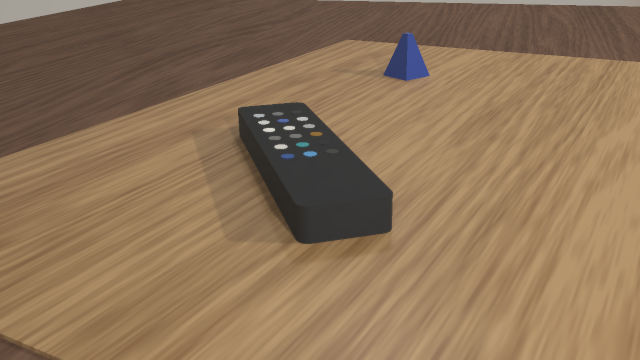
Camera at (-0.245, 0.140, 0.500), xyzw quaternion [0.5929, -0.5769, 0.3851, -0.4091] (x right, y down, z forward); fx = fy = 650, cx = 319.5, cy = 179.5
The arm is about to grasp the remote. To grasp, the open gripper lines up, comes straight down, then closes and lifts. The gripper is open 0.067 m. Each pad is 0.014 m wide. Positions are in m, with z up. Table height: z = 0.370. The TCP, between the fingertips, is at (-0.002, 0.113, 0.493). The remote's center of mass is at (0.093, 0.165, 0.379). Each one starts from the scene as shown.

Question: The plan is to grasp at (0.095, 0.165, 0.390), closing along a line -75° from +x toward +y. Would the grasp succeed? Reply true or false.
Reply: false

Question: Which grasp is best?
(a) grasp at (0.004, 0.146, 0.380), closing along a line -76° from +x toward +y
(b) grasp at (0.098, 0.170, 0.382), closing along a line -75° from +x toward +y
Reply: (b)

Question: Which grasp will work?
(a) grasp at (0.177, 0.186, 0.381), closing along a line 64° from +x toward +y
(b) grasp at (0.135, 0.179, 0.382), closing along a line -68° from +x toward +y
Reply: (b)

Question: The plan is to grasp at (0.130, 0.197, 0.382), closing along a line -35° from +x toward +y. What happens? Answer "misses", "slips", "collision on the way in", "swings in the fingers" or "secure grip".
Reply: collision on the way in

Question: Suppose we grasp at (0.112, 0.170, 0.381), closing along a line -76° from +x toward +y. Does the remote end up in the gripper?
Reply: Yes
